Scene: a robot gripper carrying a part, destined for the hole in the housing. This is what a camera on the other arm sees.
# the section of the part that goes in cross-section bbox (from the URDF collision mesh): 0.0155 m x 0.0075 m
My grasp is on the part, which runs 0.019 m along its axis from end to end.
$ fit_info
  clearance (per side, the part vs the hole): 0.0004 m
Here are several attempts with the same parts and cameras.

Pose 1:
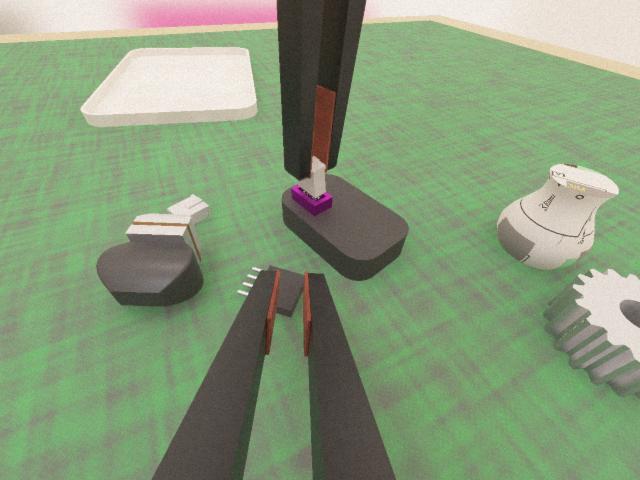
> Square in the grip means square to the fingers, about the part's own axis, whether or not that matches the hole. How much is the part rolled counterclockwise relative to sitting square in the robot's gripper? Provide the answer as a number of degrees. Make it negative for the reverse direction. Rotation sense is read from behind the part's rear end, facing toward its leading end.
0

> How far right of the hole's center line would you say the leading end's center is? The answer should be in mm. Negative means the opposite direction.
0.0

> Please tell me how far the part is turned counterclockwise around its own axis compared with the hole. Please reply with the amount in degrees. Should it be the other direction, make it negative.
0

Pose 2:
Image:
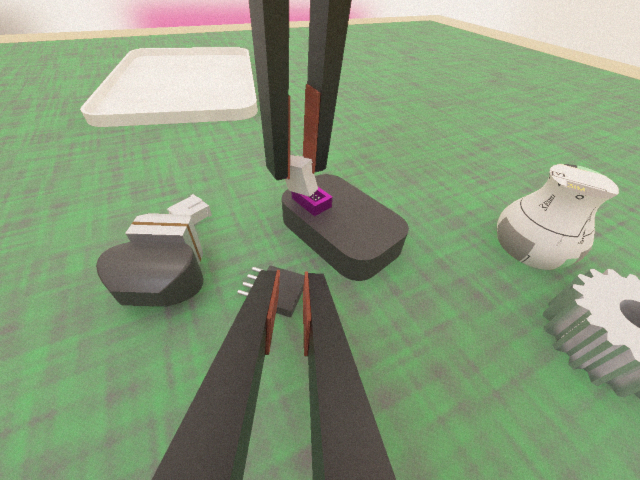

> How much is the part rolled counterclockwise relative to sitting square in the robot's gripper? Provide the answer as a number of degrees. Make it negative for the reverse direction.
24

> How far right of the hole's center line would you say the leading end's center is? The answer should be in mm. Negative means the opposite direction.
-4.7

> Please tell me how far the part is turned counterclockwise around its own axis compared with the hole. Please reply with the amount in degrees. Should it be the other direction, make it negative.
12

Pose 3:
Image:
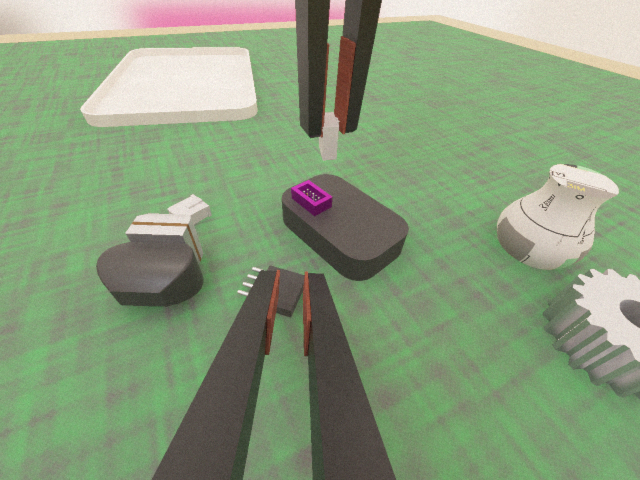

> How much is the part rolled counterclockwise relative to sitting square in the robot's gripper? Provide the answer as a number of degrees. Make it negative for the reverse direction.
-15

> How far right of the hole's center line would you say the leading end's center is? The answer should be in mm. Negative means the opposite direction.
7.9

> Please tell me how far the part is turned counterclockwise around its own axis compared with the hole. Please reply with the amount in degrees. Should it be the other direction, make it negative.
-34

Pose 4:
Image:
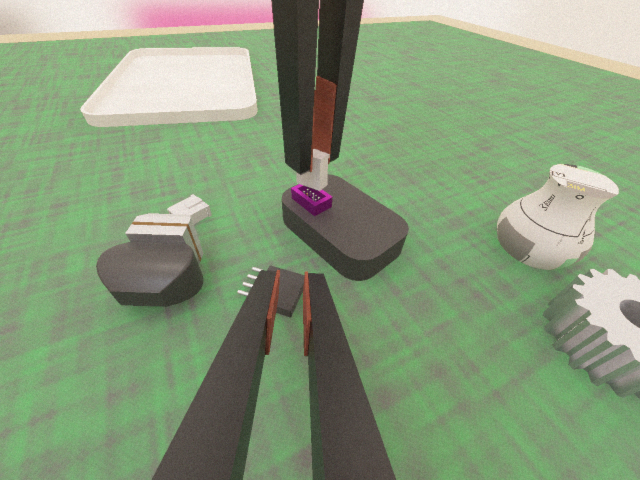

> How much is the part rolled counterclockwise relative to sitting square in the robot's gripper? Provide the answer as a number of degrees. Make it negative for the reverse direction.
15

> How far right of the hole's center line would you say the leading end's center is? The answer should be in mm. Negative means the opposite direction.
0.1

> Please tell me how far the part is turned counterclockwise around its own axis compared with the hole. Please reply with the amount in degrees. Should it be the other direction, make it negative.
15

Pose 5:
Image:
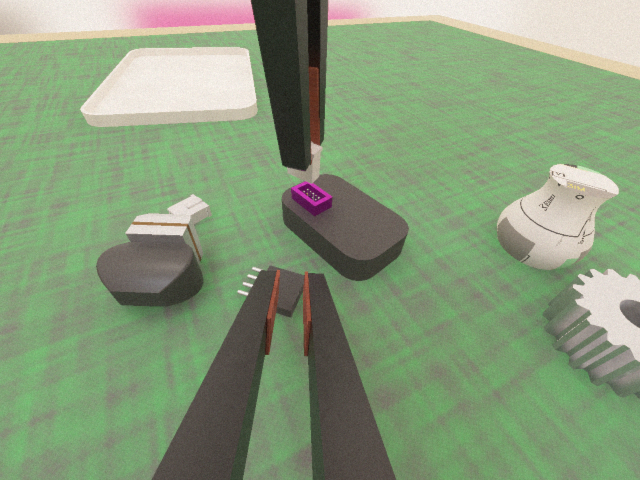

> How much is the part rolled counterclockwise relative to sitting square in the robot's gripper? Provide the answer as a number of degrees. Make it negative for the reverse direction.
-12

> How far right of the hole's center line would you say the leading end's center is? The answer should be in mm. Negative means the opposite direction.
-4.7

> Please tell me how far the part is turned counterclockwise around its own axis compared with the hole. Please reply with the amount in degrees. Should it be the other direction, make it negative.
18

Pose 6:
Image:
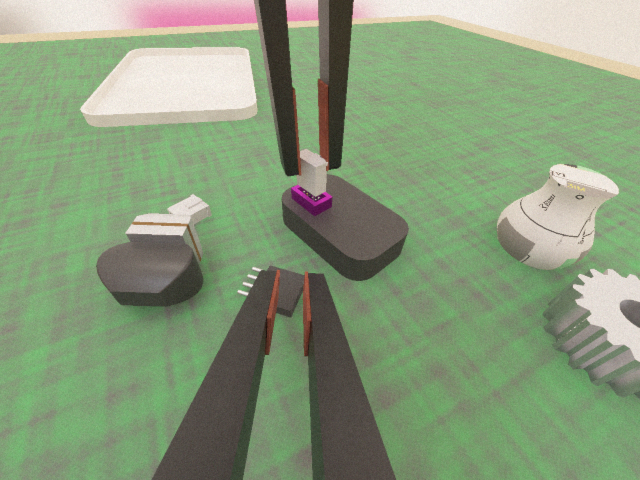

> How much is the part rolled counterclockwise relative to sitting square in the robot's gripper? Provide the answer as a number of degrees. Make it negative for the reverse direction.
26

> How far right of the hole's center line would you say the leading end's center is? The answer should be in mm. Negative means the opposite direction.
-0.2

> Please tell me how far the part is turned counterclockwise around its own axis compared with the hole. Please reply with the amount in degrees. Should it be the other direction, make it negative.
1

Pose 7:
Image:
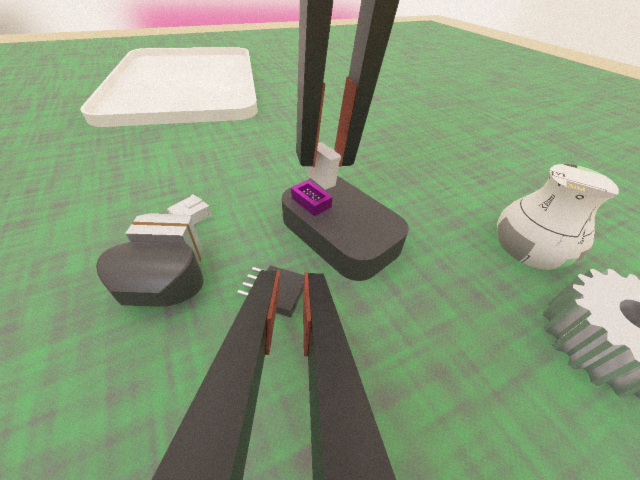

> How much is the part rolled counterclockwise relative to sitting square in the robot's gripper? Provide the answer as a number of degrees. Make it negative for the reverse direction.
26

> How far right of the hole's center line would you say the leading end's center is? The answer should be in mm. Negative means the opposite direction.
5.3

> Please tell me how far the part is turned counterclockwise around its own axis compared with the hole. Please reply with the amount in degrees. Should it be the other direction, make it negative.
-3

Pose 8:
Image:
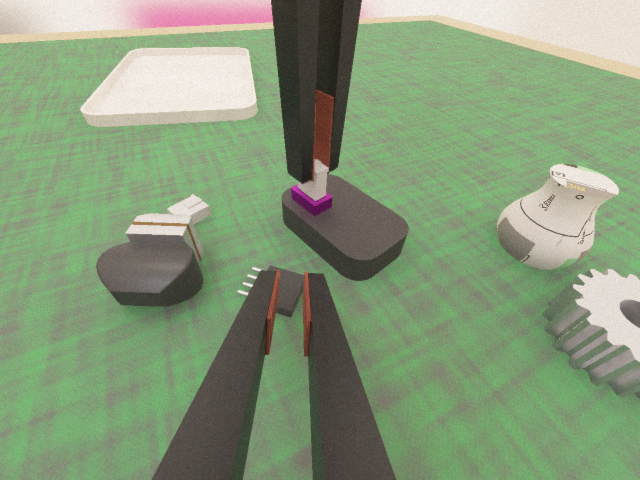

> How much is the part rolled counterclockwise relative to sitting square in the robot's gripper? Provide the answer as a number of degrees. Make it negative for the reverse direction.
0

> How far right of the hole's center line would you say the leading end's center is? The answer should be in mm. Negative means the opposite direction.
0.0

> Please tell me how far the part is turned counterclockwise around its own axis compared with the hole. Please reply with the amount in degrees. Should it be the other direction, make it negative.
0
